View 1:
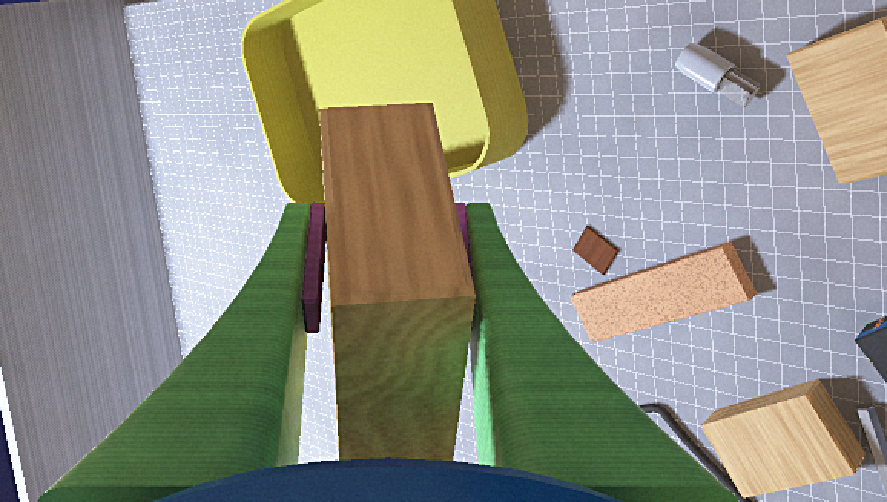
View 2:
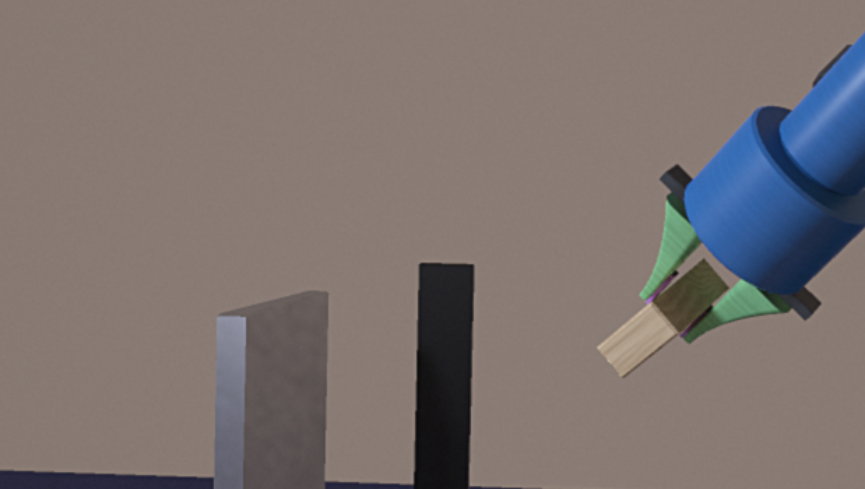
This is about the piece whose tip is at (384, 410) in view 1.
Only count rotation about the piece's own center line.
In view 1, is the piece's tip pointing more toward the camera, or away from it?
away
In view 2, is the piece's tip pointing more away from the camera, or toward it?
toward
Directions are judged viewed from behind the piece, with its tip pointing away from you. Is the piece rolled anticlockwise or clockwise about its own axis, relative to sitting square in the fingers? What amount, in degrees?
anticlockwise, 5.8°
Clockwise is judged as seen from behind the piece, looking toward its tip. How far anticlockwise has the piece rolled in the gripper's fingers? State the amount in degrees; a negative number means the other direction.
5.8
